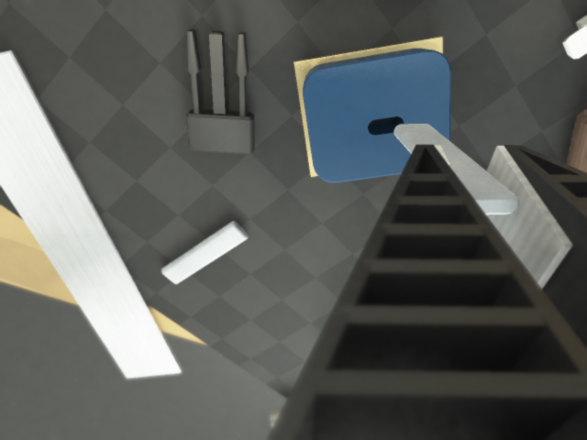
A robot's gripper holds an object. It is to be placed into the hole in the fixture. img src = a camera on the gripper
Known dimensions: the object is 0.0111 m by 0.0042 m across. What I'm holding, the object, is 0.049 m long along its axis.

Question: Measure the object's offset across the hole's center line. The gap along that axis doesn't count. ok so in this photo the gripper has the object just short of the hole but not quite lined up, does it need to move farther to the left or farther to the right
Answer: farther to the left
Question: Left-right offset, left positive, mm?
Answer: -4 mm
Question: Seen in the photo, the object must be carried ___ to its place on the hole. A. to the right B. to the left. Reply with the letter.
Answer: B
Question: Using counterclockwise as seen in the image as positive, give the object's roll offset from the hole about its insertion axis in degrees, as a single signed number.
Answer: -9
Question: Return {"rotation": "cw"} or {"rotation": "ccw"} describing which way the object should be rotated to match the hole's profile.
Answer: {"rotation": "ccw"}
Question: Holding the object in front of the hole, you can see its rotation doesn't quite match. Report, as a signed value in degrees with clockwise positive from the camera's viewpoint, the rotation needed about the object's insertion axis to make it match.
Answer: -9 degrees
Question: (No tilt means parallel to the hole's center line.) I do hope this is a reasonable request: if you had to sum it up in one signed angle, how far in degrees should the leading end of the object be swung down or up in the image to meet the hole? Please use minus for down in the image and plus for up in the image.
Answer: -4°
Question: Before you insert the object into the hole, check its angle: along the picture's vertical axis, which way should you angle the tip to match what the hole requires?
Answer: Down
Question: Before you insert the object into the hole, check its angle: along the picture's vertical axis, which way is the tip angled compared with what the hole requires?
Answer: Up
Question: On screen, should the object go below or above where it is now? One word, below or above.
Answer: below
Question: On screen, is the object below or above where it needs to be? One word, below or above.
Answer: above
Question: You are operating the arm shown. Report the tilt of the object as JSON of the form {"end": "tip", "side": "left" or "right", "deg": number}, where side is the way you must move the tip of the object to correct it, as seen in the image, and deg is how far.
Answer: {"end": "tip", "side": "right", "deg": 5}
